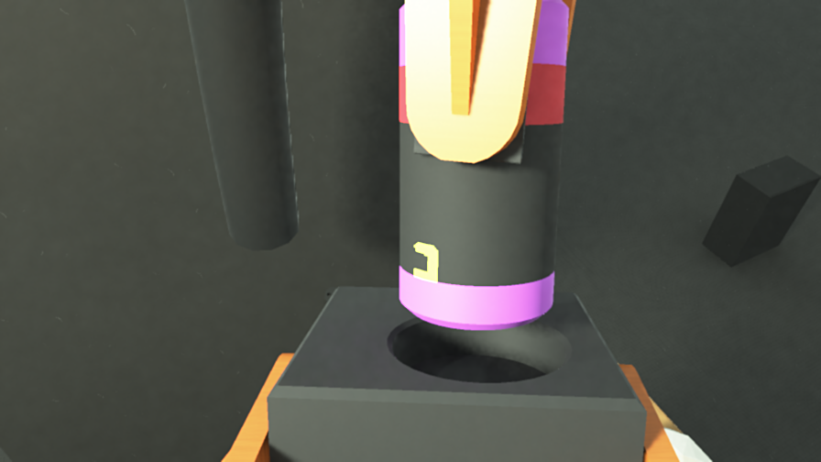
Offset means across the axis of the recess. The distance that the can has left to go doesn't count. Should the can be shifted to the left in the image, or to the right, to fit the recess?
It should be shifted to the right.
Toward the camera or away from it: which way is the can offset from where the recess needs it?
Away
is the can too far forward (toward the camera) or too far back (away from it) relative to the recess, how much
too far back, 2.8 mm
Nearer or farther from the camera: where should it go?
nearer
